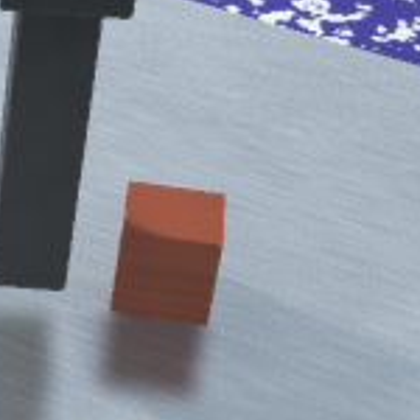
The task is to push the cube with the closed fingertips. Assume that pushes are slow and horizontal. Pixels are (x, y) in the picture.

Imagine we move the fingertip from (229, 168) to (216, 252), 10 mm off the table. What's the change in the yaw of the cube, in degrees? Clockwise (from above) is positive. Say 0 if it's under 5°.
43
